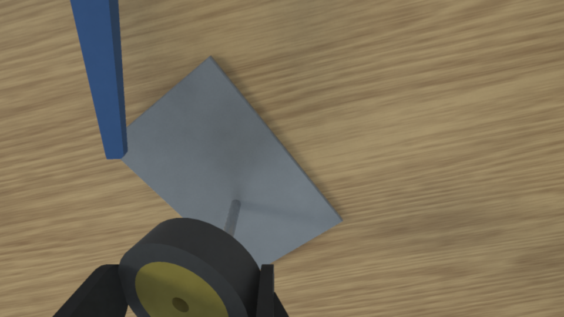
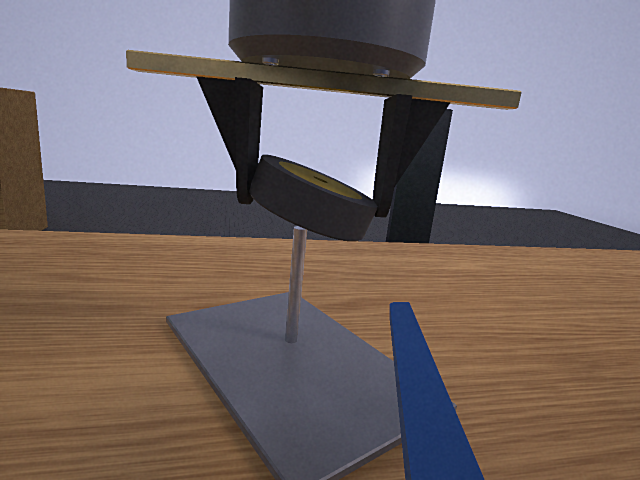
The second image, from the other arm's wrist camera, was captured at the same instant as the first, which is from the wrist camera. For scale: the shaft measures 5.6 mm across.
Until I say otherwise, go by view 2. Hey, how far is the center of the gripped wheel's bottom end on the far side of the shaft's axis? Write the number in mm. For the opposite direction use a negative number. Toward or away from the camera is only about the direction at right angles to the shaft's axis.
-10.6

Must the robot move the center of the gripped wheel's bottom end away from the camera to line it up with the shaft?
yes

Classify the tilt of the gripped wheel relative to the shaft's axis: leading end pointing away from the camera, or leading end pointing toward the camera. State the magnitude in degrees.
0.7° away

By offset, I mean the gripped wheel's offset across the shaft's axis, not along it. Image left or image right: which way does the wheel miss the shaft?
Image right

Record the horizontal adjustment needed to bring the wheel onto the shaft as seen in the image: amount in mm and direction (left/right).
1.9 mm left

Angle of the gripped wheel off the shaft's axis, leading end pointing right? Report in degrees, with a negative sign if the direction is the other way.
-17.5

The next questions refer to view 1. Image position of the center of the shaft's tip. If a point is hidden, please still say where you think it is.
(217, 276)

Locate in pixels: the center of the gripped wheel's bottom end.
(203, 272)

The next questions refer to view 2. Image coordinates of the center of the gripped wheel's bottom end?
(306, 213)

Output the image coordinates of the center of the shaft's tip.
(300, 227)

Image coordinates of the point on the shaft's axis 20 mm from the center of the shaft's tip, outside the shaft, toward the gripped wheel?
(304, 179)

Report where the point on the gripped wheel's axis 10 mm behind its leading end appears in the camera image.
(316, 189)

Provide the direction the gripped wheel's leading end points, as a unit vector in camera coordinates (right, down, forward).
[-0.39, 0.88, 0.26]

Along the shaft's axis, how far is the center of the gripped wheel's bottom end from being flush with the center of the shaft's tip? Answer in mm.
8.5 mm

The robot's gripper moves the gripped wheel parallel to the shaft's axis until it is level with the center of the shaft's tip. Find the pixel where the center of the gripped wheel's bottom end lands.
(304, 235)

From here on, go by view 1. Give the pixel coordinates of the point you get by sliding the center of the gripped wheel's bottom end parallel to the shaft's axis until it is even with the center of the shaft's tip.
(209, 255)

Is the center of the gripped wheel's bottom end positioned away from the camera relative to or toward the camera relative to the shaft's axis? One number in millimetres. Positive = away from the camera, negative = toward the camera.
-9.5

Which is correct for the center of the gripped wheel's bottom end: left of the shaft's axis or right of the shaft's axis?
left

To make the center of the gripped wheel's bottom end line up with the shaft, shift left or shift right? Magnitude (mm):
5.2 mm right
